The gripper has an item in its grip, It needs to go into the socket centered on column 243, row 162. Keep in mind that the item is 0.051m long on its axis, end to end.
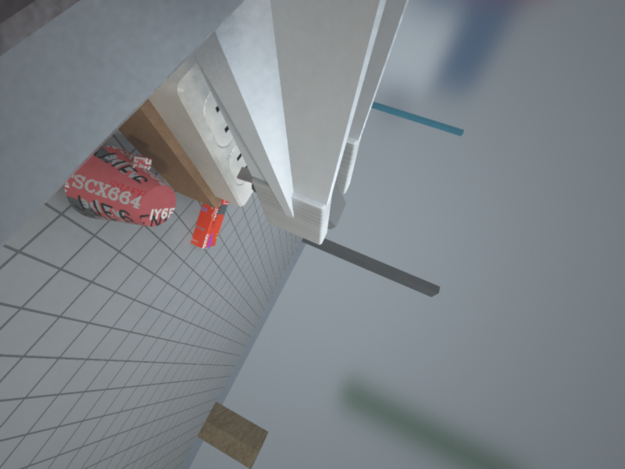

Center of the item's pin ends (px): [247, 178]
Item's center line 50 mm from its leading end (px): [331, 203]
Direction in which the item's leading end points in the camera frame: [-0.85, -0.31, 0.43]
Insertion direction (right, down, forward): [-0.91, -0.38, 0.16]
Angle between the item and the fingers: 73.9 deg
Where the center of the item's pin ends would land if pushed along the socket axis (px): [214, 165]
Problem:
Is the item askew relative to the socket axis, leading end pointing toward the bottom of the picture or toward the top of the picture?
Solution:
Down
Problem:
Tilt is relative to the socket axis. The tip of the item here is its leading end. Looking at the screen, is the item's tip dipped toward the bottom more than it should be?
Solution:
Yes
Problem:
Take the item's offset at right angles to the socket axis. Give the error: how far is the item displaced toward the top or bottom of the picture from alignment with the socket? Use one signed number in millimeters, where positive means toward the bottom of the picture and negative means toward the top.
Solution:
+8 mm
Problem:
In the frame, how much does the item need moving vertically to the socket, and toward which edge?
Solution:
8 mm, toward the top edge
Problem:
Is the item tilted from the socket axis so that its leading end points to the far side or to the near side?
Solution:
Far side
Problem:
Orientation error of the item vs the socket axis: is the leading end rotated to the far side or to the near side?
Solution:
Far side
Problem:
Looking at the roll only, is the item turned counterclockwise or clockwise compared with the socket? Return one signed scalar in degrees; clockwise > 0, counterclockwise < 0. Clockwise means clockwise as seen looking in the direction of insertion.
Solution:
-14.1
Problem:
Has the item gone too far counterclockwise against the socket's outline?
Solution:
Yes
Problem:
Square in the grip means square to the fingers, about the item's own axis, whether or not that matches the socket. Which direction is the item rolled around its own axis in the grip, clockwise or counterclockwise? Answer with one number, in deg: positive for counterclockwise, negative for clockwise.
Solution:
13.6
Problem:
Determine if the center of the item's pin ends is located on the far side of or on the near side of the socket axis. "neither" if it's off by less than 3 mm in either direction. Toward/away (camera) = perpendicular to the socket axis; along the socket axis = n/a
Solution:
Near side
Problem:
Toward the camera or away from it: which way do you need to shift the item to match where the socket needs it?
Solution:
Away
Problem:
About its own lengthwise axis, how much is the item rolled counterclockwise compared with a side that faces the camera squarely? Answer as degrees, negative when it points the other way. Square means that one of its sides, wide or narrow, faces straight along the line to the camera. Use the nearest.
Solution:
-16.1
